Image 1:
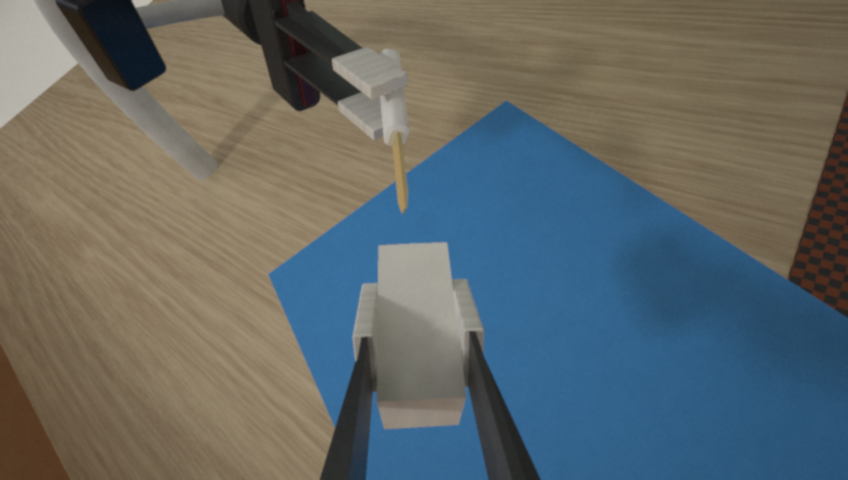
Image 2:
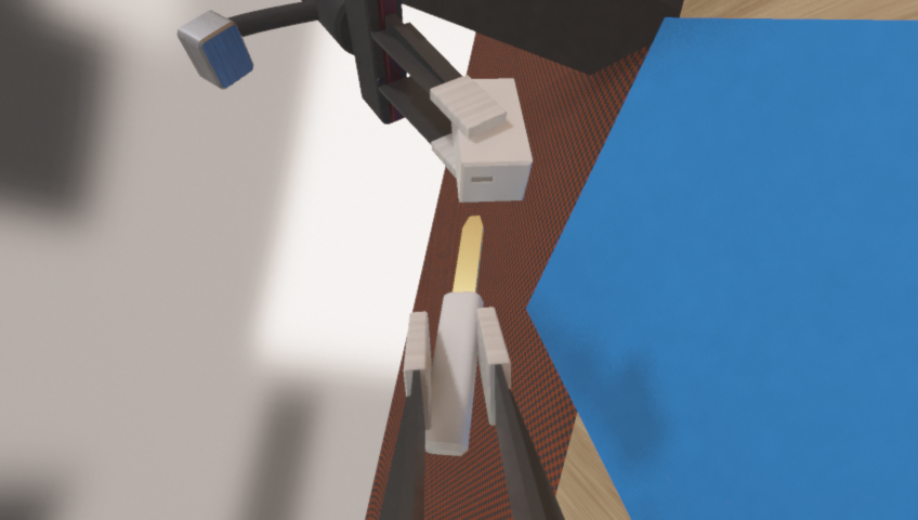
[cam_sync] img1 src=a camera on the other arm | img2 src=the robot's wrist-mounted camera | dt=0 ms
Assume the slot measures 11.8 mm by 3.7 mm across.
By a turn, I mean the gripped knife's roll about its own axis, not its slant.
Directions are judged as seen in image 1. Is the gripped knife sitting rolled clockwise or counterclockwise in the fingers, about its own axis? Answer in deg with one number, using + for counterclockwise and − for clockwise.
-15

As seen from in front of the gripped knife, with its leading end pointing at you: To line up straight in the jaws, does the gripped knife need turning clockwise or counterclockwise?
counterclockwise

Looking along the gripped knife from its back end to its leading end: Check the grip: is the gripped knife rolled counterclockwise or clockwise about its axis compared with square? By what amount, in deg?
counterclockwise, 15°
